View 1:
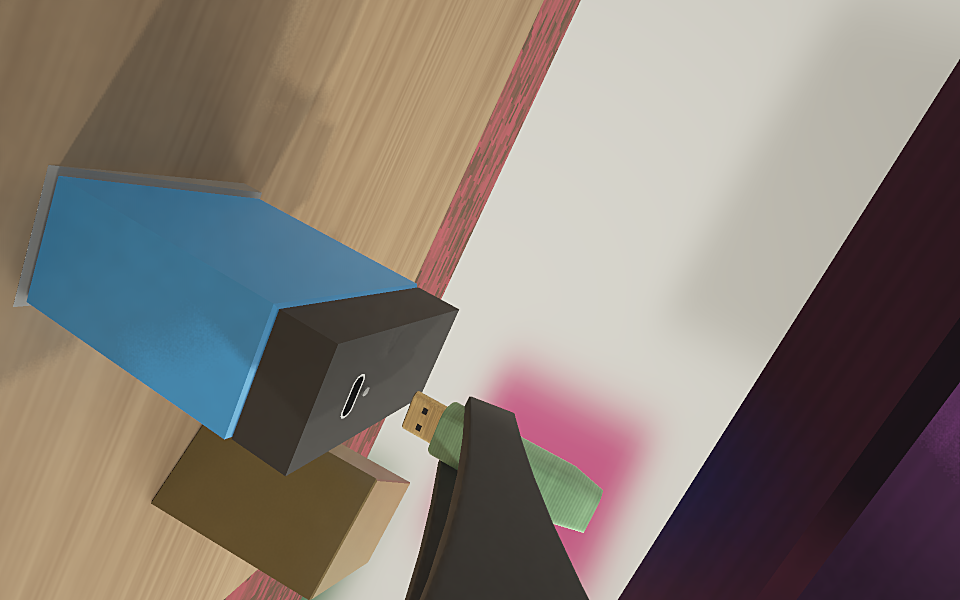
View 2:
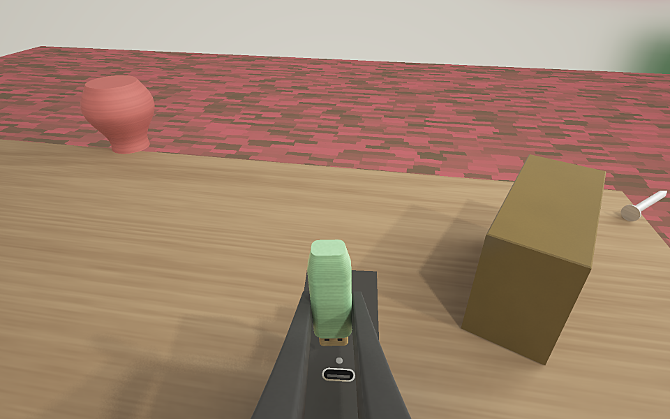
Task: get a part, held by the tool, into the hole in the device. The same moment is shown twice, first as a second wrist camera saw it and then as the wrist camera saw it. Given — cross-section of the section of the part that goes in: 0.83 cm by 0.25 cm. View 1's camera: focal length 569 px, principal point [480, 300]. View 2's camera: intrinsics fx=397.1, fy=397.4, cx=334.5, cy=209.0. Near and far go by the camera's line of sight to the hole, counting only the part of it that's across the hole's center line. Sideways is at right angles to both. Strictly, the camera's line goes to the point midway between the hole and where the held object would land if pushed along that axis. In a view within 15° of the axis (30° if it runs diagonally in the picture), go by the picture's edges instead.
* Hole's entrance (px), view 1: [352, 396]
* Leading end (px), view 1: [409, 409]
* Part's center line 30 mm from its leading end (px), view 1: [551, 487]
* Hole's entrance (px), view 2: [338, 374]
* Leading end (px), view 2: [333, 342]
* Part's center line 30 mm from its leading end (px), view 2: [329, 271]
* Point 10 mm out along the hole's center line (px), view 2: [338, 356]
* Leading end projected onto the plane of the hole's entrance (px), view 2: [334, 360]
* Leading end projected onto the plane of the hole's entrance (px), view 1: [367, 383]
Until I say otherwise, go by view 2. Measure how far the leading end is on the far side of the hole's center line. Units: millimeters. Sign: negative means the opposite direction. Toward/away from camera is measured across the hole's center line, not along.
+4.5
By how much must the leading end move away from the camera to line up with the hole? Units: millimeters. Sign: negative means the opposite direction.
-4.5
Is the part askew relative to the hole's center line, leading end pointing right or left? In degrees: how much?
Right, 2°
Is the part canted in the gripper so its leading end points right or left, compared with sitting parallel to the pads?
Right
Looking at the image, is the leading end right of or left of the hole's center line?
Left
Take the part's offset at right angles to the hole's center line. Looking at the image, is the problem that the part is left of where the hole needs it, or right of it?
It's left of it.
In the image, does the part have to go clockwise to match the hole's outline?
Yes.
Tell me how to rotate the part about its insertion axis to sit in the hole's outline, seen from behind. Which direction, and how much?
Clockwise, 3 degrees
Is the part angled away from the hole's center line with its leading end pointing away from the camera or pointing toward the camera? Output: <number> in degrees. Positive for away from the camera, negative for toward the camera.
-1
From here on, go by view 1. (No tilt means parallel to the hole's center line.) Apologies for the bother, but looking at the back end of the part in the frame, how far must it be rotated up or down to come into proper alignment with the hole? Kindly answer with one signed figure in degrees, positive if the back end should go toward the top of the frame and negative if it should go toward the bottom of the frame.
-2°
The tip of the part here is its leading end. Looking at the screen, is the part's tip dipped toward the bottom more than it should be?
Yes
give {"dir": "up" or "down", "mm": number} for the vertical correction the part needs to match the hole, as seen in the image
{"dir": "down", "mm": 3.5}
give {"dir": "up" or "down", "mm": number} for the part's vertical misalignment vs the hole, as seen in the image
{"dir": "up", "mm": 3.5}
